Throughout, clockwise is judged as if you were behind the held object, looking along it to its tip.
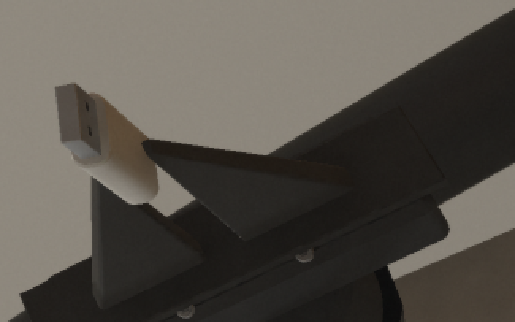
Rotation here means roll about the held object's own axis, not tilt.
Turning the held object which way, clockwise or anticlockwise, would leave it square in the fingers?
Clockwise
